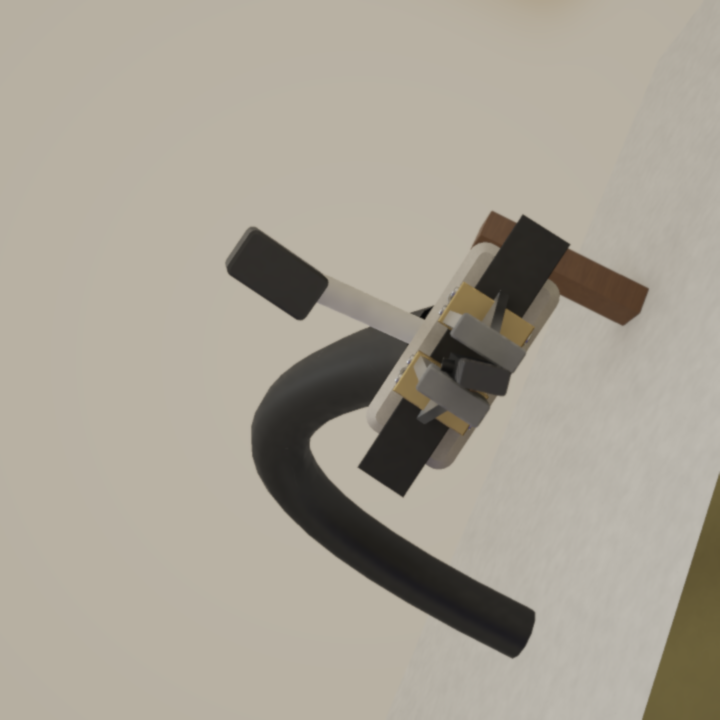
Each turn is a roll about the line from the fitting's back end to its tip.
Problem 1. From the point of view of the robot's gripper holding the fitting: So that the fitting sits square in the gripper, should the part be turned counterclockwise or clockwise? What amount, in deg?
Counterclockwise, 20 degrees

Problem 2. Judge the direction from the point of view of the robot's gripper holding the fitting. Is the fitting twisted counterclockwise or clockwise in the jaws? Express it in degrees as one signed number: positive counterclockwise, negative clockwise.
-20

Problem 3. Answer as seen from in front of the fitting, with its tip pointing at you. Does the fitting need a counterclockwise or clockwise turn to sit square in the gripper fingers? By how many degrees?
Clockwise, 20 degrees

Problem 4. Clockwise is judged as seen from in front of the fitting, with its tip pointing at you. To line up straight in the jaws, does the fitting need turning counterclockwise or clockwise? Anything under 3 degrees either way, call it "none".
Clockwise
